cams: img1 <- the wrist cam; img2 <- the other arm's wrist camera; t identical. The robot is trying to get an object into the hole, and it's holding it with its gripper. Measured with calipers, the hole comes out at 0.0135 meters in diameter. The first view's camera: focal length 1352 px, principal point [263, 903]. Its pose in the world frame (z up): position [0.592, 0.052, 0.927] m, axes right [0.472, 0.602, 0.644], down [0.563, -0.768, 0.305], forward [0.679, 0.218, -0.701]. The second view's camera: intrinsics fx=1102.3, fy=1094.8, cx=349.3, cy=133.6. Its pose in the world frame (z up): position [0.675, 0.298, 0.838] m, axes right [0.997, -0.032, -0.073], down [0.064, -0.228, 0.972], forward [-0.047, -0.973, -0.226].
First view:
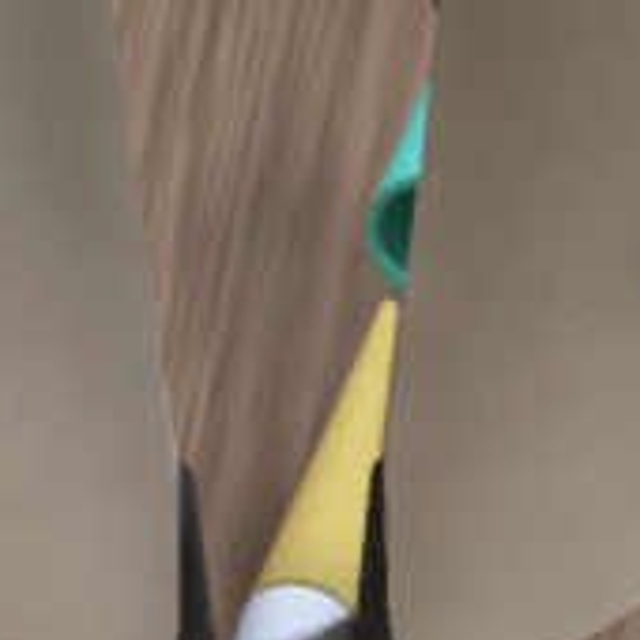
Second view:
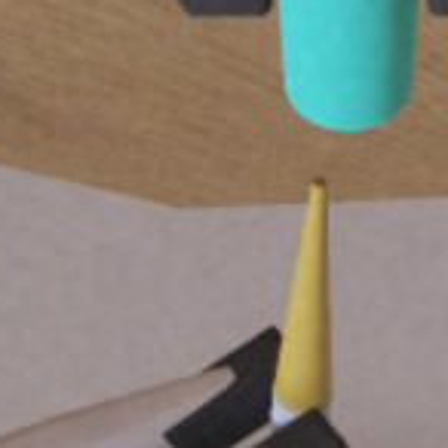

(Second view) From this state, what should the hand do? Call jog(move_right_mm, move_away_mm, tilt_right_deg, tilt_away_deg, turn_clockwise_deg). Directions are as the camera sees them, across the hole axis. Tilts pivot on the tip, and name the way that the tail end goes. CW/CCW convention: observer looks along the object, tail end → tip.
jog(4.3, 1.7, 4, 8, 0)
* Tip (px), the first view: [388, 308]
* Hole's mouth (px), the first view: [428, 239]
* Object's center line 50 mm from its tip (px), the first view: [309, 596]
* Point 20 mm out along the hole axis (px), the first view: [387, 342]
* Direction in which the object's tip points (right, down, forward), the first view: [0.20, -0.78, 0.60]
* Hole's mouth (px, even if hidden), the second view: [349, 81]
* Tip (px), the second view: [320, 182]
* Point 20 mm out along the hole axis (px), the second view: [349, 170]
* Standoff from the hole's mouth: 20.4 mm
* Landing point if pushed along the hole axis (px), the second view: [316, 92]
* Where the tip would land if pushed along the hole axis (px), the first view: [431, 203]
